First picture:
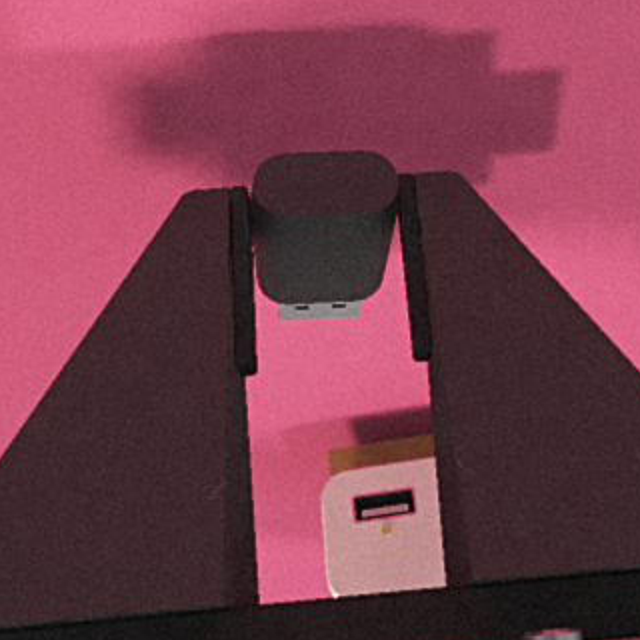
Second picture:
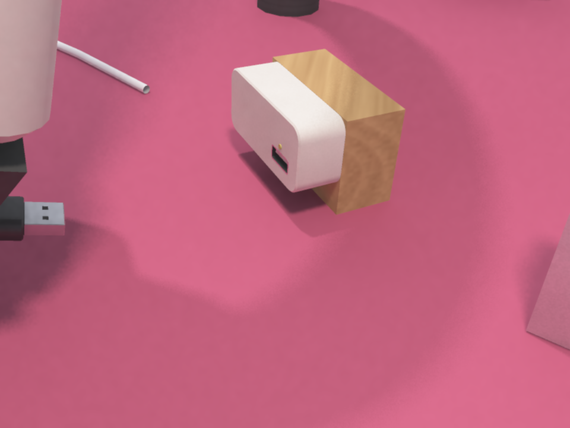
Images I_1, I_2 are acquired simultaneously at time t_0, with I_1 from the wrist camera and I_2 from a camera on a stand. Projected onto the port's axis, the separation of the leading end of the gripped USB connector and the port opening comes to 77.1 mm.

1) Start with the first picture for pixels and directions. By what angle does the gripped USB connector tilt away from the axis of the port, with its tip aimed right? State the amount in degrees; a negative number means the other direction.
-7
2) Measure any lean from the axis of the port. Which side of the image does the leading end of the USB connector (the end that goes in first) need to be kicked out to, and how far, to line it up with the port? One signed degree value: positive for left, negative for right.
-7°
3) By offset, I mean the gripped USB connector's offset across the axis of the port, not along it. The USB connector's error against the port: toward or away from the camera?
Away
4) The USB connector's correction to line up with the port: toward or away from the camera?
Toward
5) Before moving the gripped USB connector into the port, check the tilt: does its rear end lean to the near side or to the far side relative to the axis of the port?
Near side
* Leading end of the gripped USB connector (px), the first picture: [318, 305]
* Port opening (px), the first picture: [384, 505]
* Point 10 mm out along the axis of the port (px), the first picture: [378, 488]
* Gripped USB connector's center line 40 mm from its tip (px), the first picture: [326, 184]
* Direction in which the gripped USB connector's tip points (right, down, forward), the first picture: [-0.08, 0.45, 0.89]
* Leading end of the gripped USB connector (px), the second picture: [64, 218]
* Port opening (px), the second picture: [279, 159]
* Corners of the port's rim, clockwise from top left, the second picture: [272, 145], [288, 161], [287, 173], [271, 156]
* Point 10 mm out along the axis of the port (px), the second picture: [254, 164]
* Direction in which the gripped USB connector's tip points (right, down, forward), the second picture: [0.93, 0.02, 0.37]
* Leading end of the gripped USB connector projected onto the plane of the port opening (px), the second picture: [279, 169]
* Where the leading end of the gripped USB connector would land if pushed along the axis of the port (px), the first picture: [381, 485]
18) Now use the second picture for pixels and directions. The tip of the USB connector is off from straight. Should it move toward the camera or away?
away
